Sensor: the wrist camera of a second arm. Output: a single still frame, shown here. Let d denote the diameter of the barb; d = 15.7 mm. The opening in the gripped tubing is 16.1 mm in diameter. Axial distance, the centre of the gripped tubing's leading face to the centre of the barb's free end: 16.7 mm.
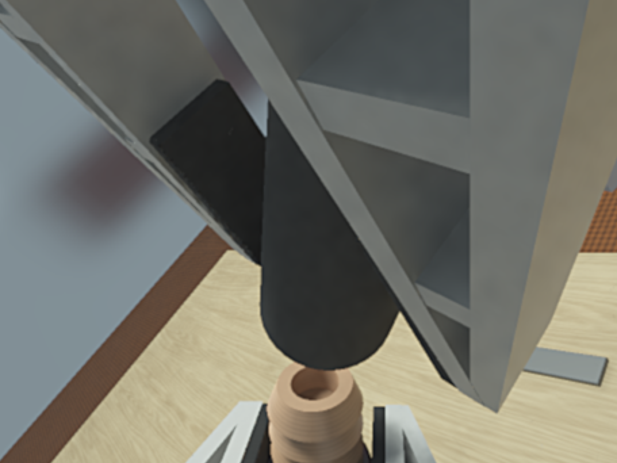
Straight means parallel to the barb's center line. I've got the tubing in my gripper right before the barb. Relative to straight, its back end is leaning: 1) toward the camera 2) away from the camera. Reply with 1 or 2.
1
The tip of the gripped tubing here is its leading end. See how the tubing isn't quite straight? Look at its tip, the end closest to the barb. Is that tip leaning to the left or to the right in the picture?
Left
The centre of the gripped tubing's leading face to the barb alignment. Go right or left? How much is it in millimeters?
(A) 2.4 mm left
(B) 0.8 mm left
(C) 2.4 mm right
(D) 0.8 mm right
A
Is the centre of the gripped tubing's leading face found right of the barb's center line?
yes
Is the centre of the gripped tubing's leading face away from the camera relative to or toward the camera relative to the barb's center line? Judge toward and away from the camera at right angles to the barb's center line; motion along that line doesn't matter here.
toward
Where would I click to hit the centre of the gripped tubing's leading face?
(327, 305)
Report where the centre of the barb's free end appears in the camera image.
(314, 382)
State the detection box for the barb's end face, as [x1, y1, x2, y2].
[276, 356, 352, 411]
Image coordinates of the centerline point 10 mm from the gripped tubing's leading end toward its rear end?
(337, 269)
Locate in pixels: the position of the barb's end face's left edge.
(276, 385)
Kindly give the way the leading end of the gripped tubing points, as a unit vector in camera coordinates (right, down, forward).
[-0.18, 0.64, 0.75]
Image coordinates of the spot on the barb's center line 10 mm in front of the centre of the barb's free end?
(312, 331)
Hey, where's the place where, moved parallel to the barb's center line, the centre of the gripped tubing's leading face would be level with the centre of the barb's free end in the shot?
(330, 394)
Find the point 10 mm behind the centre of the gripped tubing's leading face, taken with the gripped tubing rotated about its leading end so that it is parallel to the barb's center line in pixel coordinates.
(326, 244)
